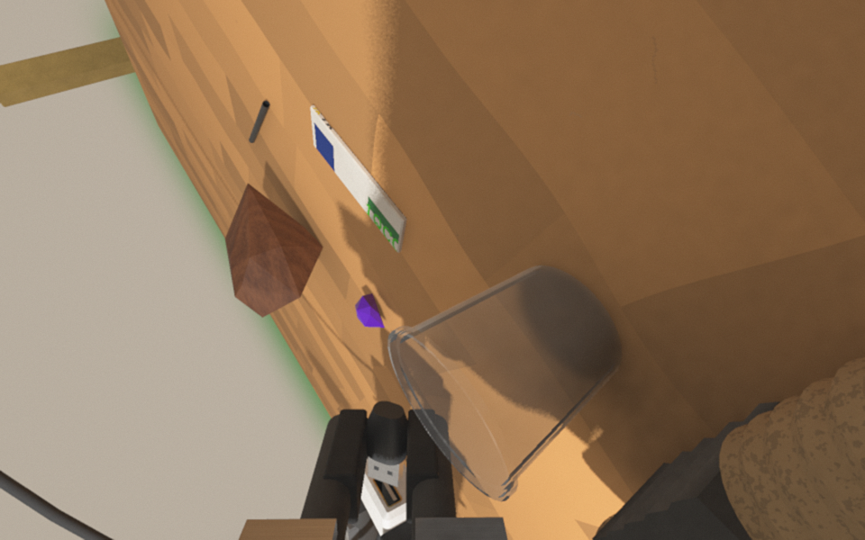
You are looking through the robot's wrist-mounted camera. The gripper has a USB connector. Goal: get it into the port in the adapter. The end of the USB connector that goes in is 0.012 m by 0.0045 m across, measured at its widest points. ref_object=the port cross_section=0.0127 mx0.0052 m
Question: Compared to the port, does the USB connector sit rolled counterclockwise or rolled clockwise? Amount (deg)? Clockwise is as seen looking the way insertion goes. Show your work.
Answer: Across its tip, its midline runs from [370, 471] to [400, 482]
Matched to the port, that would run from [377, 465] to [392, 489]
So it's rolled about 38° counterclockwise
Answer: 38° counterclockwise
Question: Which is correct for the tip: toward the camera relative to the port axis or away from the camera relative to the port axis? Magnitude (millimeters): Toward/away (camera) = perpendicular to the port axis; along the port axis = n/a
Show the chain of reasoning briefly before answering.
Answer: Tip at [385, 477], port at [387, 489]
Gap along the axis ≈ 9.3 mm
Pushed straight in, it lands at [385, 492]
Its miss has a component of 3.3 px toward the camera
Scale that way ≈ 2.46 px/mm
Offset = 3.3 / 2.46 = 1.3 mm
Answer: 1.3 mm toward
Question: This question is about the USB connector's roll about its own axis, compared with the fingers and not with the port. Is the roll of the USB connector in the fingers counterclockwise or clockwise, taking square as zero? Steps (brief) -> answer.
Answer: Across its tip, its midline runs from [370, 471] to [400, 482]
Square in the fingers, that would run from [368, 476] to [401, 477]
So it's rolled about 21° clockwise
Answer: clockwise
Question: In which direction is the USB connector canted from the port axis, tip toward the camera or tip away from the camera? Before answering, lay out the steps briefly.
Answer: Tip at [385, 477]
30 mm back along its center line: [388, 413]
If it were straight, that would be at [384, 420]
The difference has a component of 7.5 px away from the camera
At about 2.37 px/mm, that's 7.5 / 2.37 = 3.2 mm
Its rear end leans asin(3.2 / 30) = 6° that way, so its tip points toward the camera
Answer: toward
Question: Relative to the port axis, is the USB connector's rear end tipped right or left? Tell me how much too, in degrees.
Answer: 3° right
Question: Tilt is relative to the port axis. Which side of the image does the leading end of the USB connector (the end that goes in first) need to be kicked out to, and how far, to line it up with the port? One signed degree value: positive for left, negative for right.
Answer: -3°
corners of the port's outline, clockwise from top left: [373, 479], [385, 473], [401, 499], [388, 506]
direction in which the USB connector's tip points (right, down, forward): [-0.08, 0.90, 0.42]
